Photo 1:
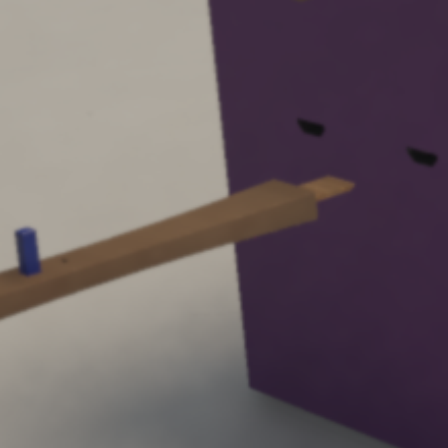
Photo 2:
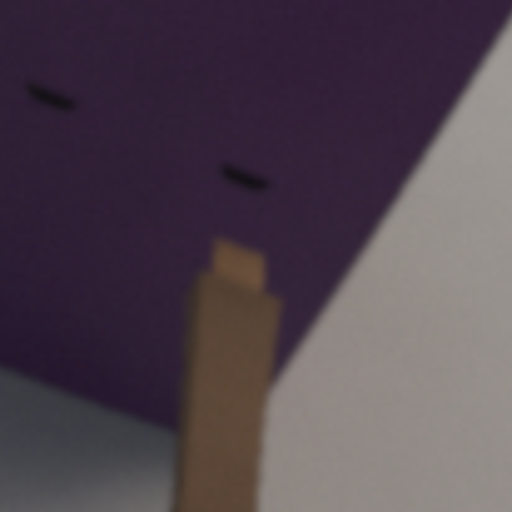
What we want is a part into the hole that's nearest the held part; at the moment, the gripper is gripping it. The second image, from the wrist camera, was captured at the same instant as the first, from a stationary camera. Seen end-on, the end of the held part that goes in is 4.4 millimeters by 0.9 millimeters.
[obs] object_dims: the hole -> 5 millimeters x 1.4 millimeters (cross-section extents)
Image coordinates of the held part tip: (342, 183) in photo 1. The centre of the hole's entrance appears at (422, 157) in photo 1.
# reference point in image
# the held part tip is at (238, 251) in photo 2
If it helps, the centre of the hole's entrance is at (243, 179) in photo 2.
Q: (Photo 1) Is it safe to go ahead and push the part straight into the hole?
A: Yes. It's lined up and straight, so guide it straight in.

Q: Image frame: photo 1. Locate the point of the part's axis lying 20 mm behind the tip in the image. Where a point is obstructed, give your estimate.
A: (179, 236)

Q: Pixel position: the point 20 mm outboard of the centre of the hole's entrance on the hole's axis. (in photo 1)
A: (268, 207)

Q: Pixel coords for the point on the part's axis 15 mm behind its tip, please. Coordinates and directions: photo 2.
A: (226, 373)

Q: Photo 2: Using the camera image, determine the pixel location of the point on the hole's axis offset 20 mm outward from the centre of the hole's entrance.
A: (230, 323)

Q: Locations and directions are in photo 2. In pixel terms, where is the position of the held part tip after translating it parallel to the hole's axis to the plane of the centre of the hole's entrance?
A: (245, 179)

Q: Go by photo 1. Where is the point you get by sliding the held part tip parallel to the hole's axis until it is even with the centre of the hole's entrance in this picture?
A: (423, 157)
